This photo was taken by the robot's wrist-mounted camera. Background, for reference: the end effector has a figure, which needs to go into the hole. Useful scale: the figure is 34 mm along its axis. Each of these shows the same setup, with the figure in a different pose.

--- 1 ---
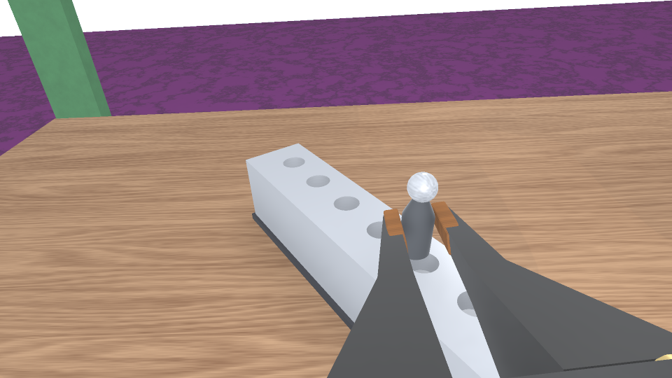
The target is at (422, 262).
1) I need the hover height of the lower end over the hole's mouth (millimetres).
7.6

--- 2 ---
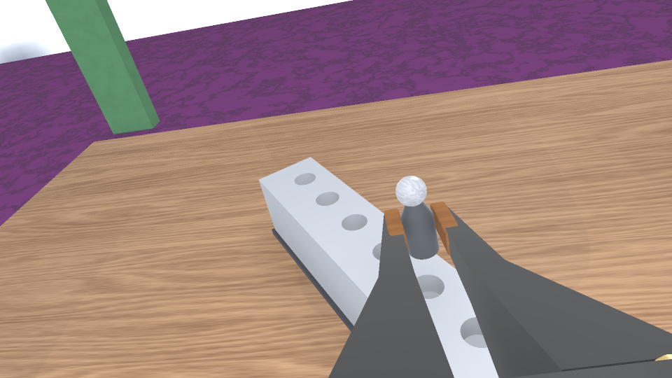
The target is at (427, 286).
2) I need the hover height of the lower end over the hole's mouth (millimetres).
12.1

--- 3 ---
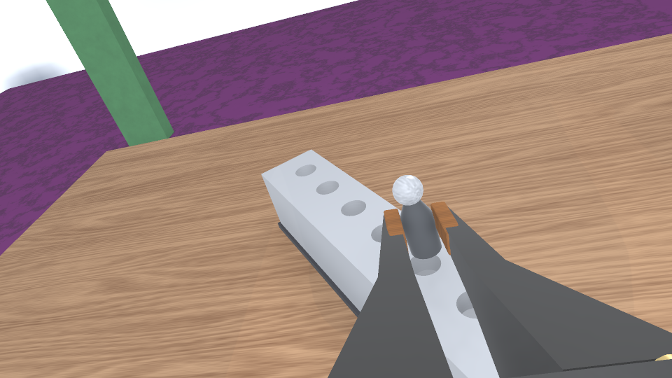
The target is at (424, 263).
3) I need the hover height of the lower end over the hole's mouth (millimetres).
6.6

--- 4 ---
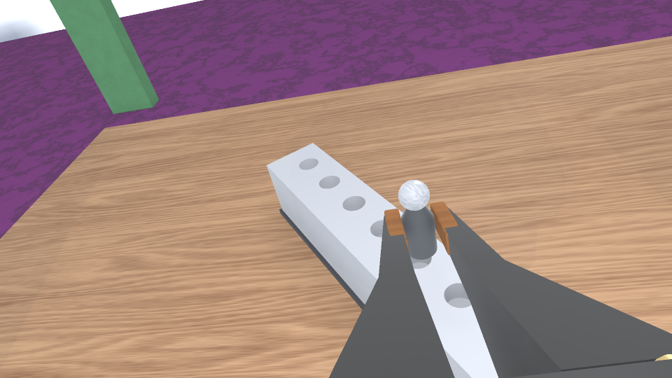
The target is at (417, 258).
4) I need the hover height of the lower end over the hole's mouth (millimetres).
23.1
